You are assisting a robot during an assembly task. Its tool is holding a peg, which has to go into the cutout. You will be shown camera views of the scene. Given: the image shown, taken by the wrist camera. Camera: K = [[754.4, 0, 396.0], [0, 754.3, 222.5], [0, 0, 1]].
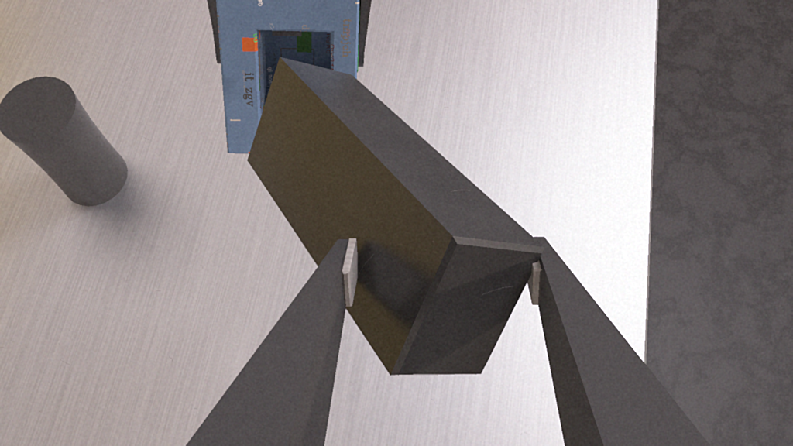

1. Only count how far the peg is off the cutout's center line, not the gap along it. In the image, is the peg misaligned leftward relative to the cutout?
No
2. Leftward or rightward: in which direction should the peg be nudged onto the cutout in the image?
Leftward
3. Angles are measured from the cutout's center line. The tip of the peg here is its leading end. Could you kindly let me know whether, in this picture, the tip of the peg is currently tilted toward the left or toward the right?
The tip is tilted toward the left.
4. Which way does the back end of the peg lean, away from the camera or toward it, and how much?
Toward the camera, 3 degrees.
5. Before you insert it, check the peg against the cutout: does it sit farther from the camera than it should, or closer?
Closer
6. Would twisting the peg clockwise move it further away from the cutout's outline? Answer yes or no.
Yes
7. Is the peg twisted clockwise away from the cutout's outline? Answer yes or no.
Yes
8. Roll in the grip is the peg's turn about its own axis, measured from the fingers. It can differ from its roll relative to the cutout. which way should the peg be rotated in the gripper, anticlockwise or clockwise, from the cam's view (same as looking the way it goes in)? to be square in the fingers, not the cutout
anticlockwise
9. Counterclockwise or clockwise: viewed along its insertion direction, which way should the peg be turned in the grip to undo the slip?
It should be turned counterclockwise in the grip.
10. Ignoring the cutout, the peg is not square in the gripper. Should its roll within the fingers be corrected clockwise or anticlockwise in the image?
Anticlockwise
